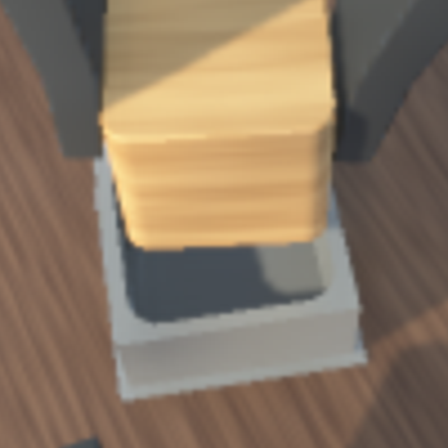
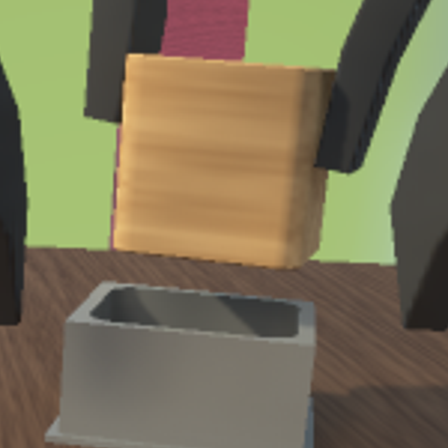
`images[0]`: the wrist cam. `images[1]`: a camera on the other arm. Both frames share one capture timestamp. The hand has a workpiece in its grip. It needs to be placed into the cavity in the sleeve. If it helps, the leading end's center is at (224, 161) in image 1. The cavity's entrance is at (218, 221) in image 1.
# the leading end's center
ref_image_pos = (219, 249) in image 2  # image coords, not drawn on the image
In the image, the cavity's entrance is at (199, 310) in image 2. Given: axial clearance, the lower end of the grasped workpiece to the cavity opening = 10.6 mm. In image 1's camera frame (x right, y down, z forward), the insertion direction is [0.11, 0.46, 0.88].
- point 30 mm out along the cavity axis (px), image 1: (209, 126)
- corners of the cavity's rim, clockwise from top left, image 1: (107, 153), (300, 121), (340, 295), (130, 328)
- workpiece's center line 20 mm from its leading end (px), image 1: (219, 92)
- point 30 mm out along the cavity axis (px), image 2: (214, 142)
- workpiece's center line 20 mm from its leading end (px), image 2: (230, 138)
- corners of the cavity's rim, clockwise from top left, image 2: (115, 285), (299, 303), (298, 340), (84, 319)
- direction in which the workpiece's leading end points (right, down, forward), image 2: [-0.07, 0.95, 0.29]
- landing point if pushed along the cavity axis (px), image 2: (214, 306)
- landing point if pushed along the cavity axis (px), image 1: (227, 193)
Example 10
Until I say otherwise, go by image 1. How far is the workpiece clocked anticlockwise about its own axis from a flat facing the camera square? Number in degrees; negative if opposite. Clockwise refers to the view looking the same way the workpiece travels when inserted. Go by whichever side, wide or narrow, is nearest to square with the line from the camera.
-2
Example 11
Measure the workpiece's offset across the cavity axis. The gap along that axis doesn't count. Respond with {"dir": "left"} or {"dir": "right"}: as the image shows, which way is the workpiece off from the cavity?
{"dir": "right"}
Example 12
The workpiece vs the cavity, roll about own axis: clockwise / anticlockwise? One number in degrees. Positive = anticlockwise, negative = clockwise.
-8
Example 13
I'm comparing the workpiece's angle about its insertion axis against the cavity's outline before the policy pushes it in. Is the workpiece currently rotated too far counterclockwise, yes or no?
No.
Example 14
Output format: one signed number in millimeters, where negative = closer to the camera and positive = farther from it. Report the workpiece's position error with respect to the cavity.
5.7
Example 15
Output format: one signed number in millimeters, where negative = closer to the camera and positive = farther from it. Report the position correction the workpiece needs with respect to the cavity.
-5.7
